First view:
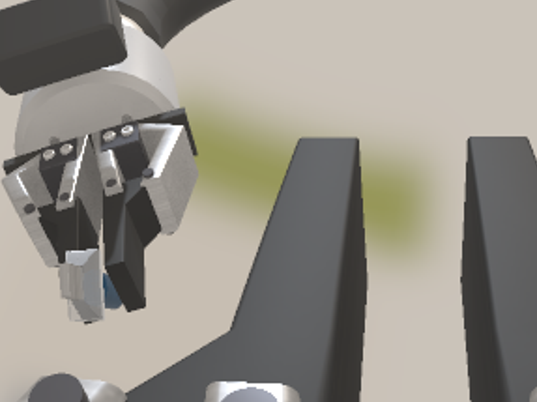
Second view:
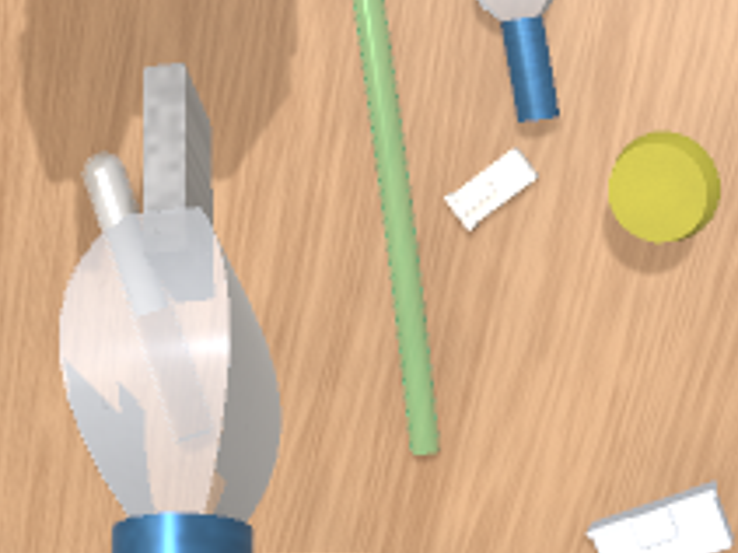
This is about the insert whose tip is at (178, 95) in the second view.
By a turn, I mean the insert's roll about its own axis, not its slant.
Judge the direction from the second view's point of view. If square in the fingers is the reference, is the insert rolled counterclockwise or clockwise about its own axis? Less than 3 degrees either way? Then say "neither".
counterclockwise
